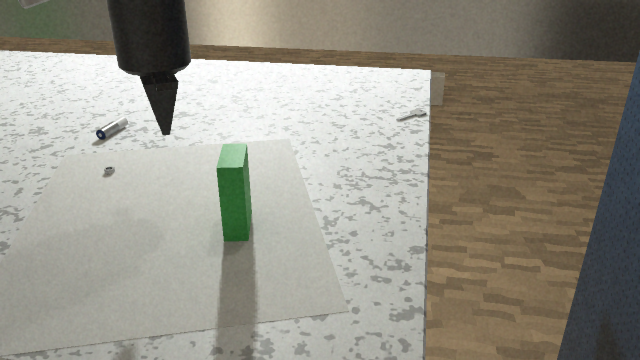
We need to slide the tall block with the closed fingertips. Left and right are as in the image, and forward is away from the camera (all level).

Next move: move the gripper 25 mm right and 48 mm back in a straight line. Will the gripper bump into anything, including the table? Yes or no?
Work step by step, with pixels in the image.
Path of the gripper's tip: (165, 132) to (181, 155)
Height above the table: 85 mm to 85 mm
Nothing is in the way.
Answer: No
